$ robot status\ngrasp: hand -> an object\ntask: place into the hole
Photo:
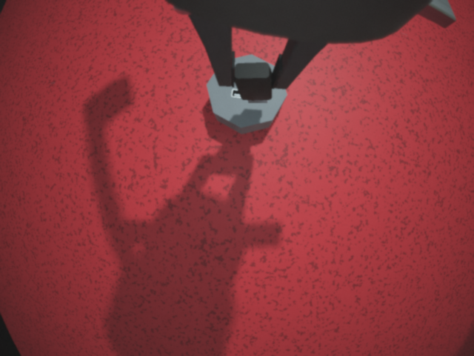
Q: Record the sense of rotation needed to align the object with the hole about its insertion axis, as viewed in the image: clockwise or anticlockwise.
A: clockwise

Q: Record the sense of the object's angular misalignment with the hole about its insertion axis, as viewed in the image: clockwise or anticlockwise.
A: anticlockwise

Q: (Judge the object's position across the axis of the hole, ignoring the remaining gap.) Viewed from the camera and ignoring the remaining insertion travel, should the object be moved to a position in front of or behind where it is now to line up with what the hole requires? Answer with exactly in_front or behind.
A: behind

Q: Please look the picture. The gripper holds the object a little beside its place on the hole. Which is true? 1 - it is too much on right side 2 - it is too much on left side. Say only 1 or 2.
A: 1

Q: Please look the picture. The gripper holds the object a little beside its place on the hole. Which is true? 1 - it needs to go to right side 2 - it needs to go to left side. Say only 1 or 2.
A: 2

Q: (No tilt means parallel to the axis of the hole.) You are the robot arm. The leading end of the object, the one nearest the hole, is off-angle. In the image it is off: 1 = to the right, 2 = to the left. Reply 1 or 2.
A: 1

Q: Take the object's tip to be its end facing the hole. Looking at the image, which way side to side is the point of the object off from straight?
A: Right

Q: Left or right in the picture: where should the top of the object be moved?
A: Right
